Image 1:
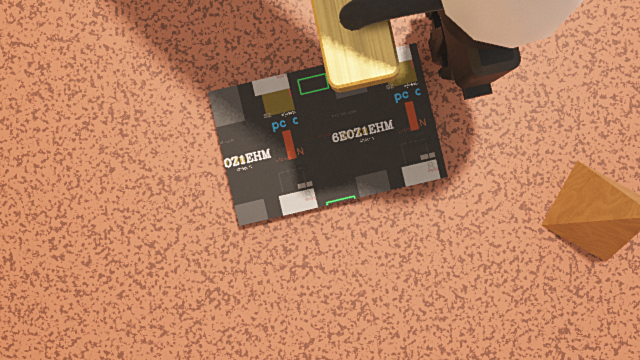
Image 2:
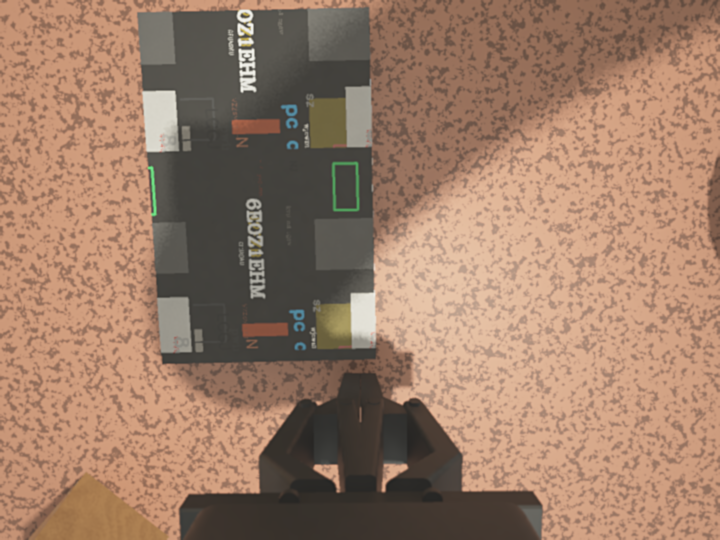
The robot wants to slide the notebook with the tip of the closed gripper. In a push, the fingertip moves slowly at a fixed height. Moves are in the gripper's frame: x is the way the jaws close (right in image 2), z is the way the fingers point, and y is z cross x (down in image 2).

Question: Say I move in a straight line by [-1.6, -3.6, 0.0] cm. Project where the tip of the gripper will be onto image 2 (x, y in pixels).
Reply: [325, 319]

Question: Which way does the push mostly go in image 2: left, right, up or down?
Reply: up

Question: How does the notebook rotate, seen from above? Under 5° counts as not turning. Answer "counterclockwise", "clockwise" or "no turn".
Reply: no turn
